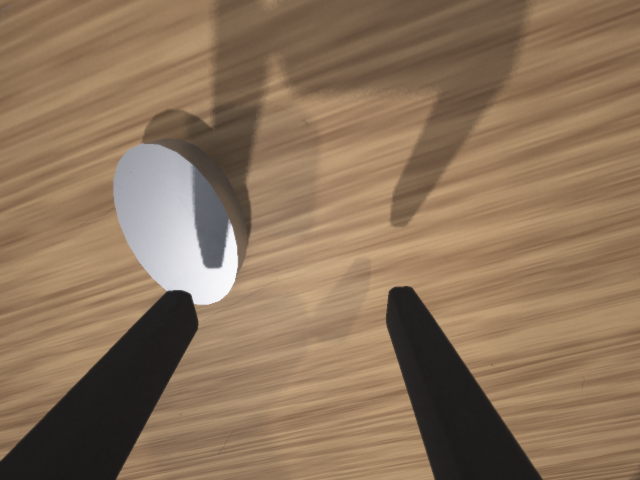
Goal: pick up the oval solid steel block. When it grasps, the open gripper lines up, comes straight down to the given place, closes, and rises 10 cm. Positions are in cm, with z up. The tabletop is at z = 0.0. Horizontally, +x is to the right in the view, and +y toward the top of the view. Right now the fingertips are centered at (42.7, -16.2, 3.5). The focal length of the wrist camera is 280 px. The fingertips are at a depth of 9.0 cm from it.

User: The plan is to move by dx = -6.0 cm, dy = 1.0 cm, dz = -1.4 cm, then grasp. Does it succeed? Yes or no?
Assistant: No

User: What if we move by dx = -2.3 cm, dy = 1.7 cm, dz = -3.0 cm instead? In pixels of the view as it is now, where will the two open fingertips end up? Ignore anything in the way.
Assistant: (158, 224) and (315, 221)

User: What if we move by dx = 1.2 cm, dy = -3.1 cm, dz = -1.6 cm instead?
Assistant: (252, 344) and (399, 341)

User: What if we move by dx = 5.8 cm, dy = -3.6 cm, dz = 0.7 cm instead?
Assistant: (369, 401) and (544, 399)
